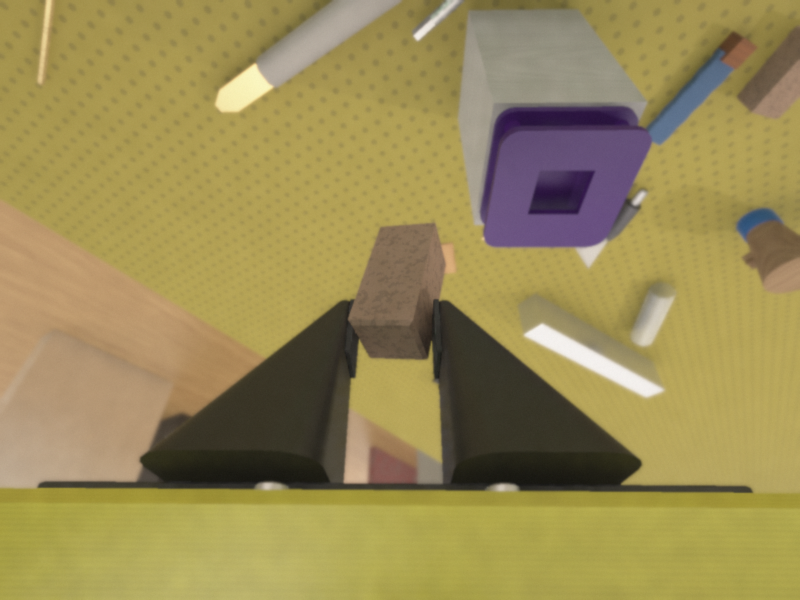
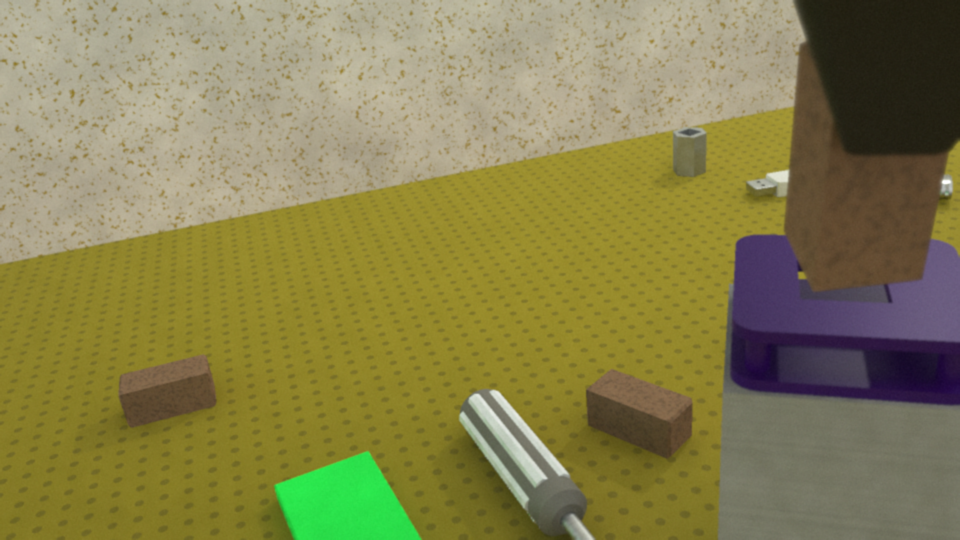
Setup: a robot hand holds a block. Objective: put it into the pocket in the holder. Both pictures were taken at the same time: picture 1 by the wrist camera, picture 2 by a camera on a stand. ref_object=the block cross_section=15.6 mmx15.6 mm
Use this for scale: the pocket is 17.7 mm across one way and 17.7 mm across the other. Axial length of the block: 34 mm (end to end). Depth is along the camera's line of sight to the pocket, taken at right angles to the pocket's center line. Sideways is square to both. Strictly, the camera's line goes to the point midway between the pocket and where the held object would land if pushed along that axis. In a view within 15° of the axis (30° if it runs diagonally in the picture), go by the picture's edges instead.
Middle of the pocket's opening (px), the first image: [559, 193]
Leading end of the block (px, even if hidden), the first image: [414, 243]
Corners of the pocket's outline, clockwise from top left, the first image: [539, 170], [595, 170], [578, 214], [527, 214]
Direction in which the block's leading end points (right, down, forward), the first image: [0.20, -0.76, 0.61]
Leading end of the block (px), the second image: [848, 258]
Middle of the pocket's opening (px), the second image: [842, 281]
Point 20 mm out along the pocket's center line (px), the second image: [851, 194]
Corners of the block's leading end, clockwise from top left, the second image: [790, 238], [878, 228], [911, 281], [816, 291]
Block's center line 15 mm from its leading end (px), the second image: [860, 176]
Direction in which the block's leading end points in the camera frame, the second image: [0.15, 0.78, 0.61]
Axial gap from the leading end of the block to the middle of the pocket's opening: 30 mm
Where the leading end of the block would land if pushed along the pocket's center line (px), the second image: [832, 415]
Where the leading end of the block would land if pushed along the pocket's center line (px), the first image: [413, 181]
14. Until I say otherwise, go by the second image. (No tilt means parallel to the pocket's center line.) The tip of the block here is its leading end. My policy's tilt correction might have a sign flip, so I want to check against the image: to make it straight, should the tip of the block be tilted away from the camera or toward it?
The tip should be tilted toward the camera.
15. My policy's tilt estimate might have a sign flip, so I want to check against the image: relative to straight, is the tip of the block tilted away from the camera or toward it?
The tip is tilted away from the camera.
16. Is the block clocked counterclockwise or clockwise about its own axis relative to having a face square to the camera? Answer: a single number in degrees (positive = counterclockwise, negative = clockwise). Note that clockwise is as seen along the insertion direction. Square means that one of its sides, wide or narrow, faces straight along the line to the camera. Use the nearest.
23
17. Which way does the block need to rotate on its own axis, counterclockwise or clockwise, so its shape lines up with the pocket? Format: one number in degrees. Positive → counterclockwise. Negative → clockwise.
-15
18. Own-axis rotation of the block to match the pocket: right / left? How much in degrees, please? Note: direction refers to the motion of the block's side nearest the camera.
Left, 15°
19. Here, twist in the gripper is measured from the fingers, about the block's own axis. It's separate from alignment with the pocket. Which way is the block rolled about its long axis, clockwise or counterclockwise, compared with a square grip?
Counterclockwise
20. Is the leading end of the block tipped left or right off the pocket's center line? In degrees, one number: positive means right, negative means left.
-2
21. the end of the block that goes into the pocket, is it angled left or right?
left
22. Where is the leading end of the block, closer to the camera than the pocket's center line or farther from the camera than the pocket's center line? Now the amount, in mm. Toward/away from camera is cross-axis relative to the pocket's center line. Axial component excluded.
Closer, 49 mm
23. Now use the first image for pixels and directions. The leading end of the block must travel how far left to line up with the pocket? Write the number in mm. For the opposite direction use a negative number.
-45
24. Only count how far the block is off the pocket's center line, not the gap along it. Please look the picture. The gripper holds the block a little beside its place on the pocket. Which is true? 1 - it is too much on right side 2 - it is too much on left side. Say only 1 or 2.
2
